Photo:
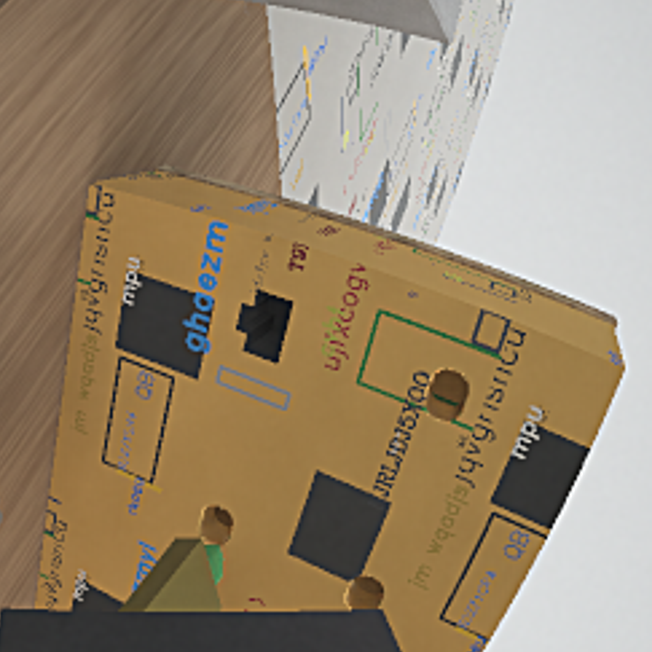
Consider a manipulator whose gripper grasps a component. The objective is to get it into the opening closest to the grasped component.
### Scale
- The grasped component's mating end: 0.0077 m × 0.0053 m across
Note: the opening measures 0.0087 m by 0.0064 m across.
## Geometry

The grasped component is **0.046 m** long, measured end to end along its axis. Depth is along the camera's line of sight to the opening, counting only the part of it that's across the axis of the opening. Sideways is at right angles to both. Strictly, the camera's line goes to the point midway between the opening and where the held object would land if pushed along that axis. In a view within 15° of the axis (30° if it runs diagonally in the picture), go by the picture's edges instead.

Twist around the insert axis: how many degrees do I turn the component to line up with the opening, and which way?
29°, clockwise

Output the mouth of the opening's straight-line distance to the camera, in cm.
15.5 cm

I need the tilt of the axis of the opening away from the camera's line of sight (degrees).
38°

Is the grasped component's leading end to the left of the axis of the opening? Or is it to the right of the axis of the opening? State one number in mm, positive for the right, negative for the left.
3.7

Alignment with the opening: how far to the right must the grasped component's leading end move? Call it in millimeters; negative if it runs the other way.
-3.7

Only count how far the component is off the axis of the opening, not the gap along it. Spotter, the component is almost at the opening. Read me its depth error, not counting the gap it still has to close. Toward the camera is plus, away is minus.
+3.2 mm

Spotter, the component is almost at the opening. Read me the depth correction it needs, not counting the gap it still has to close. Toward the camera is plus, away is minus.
-3.2 mm

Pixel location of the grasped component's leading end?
(215, 553)

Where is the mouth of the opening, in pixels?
(215, 525)

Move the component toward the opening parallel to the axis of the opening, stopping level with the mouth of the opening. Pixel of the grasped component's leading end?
(237, 528)

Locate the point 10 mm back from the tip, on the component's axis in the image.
(193, 581)
